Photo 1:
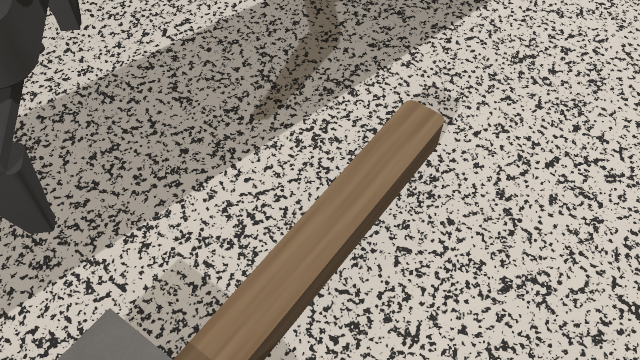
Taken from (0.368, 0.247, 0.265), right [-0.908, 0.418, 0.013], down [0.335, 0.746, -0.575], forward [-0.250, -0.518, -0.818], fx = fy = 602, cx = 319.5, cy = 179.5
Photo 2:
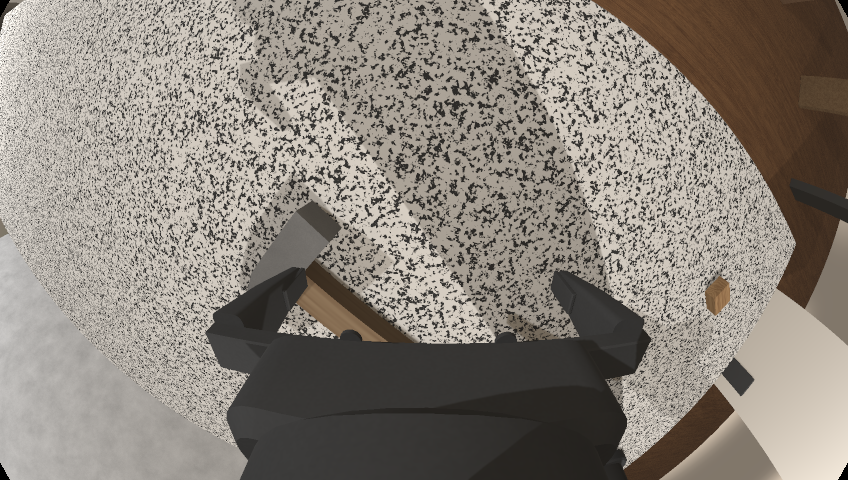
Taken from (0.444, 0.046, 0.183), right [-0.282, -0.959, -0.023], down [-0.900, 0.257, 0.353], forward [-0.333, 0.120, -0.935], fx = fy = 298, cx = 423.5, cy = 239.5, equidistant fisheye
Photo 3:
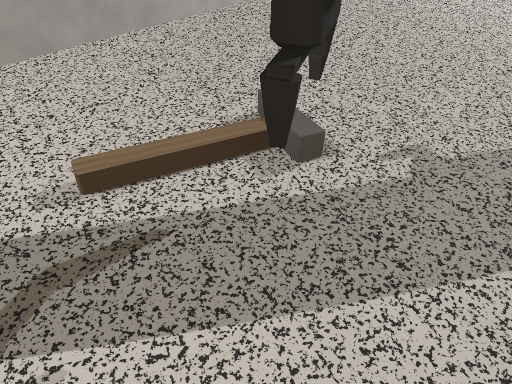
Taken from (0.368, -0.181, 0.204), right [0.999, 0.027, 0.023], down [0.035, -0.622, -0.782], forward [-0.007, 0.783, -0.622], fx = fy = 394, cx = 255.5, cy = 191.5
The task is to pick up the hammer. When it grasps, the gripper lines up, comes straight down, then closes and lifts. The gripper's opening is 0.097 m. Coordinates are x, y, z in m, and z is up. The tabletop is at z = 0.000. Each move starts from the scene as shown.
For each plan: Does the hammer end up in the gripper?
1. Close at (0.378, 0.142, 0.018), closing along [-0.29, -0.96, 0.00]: No
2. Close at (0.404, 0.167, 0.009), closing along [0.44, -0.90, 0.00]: No
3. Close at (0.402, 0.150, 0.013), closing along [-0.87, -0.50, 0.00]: Yes
